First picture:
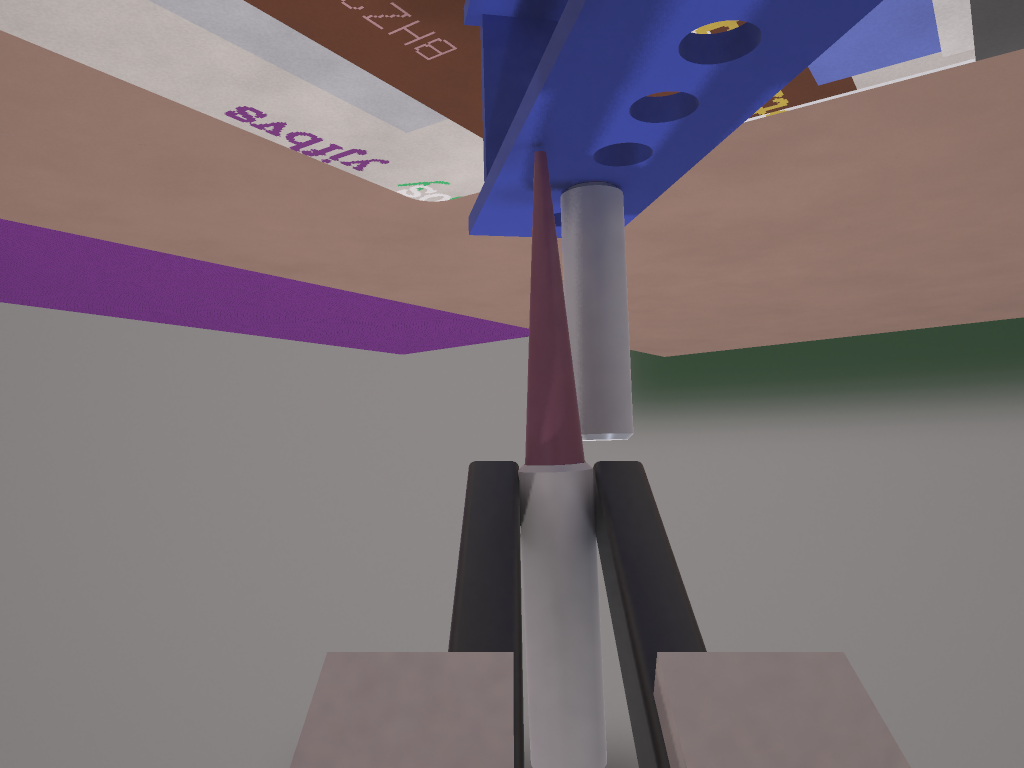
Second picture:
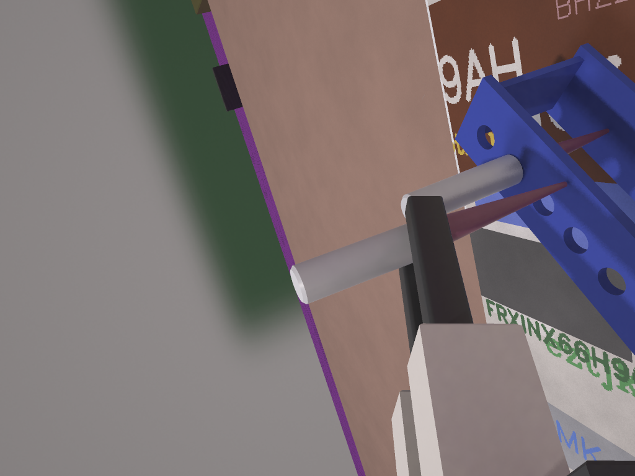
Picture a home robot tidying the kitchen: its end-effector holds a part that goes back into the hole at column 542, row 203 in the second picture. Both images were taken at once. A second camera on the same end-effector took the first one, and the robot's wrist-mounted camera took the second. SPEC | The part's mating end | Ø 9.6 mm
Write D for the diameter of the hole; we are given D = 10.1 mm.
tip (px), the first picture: [540, 152]
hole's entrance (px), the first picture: [622, 154]
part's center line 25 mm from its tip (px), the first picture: [547, 305]
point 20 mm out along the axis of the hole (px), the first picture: [627, 270]
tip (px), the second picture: [565, 184]
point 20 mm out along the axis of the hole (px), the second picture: [500, 221]
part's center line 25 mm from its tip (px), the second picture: [504, 207]
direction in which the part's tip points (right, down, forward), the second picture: [0.92, -0.33, 0.23]
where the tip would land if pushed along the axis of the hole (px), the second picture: [568, 182]
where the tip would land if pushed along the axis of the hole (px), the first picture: [540, 144]
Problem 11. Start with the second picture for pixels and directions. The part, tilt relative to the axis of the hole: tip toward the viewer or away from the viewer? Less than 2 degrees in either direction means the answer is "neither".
toward
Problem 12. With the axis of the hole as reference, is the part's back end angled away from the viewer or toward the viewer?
away
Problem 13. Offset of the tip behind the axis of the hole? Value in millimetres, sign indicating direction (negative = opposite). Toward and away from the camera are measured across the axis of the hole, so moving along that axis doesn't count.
-14.9
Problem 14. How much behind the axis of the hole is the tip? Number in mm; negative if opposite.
-14.9
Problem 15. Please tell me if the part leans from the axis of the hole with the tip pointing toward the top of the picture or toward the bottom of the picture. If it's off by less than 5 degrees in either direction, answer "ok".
ok
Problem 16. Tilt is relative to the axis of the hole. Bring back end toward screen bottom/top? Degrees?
Toward screen bottom, 2°
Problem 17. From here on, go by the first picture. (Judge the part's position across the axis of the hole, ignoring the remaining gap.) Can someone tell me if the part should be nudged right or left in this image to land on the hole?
It should be nudged right.
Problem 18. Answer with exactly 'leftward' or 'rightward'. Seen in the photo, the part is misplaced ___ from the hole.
leftward
